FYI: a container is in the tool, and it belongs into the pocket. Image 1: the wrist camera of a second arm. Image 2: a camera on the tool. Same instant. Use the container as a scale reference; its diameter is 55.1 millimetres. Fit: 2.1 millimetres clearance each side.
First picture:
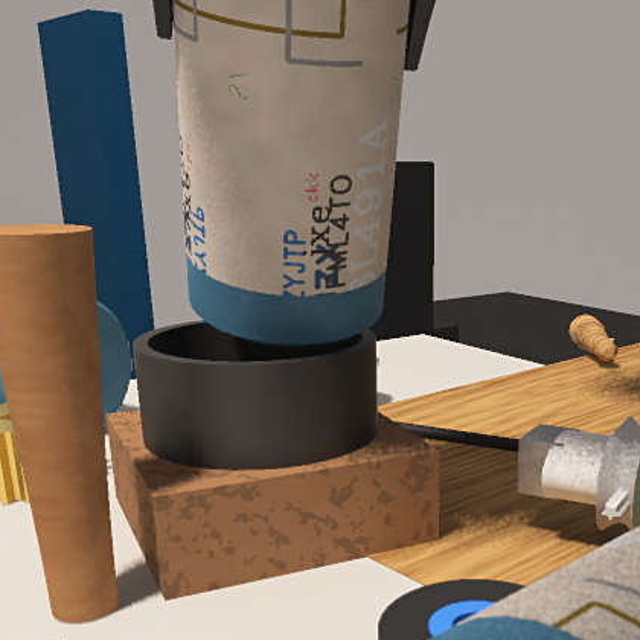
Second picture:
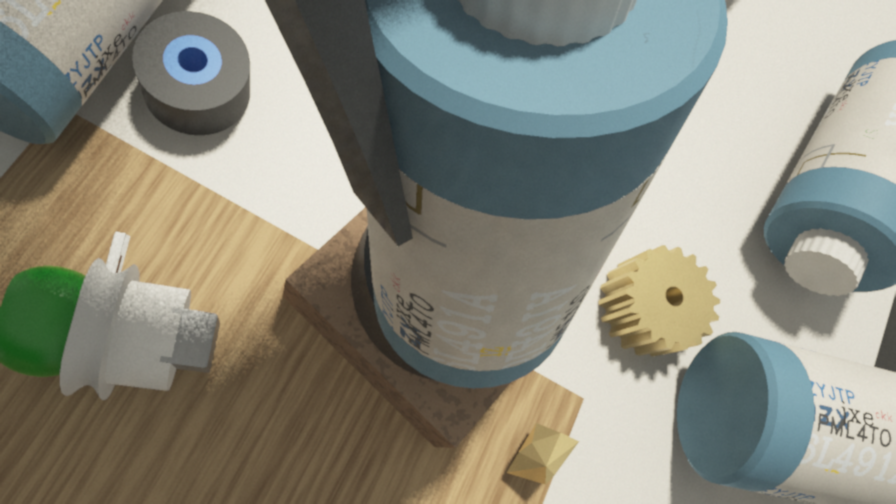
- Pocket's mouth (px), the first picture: (257,337)
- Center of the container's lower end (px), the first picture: (288,303)
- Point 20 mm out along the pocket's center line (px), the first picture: (253,265)
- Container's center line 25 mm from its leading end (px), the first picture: (289,221)
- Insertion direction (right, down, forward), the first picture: [-0.02, 0.94, 0.33]
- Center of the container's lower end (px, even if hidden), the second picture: (471,296)
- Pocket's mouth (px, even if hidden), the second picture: (473,262)
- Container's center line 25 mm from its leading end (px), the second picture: (481,254)
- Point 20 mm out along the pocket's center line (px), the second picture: (495,244)
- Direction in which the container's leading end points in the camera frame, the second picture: [-0.06, 0.48, 0.87]
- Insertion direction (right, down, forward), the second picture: [-0.27, 0.26, 0.93]
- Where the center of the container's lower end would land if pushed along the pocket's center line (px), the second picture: (463,301)
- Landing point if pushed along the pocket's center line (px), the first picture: (289,330)
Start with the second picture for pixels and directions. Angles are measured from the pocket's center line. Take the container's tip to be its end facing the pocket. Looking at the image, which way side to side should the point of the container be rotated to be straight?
Left
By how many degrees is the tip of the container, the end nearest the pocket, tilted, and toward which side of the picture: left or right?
12° to the right
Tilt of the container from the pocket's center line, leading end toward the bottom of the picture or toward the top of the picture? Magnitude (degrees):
13 degrees down
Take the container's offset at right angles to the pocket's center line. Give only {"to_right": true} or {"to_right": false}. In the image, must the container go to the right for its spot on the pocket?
{"to_right": true}
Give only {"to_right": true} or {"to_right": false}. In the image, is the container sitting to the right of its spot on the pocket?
{"to_right": false}
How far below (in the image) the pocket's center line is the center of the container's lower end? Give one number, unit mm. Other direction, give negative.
12.2
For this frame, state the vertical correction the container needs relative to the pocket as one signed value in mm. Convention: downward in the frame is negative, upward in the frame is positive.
+12.2 mm
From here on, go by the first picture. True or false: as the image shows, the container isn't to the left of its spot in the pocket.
True
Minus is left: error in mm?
9.0 mm
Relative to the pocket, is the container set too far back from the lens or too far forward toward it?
Too far back from the lens, 8.8 mm.
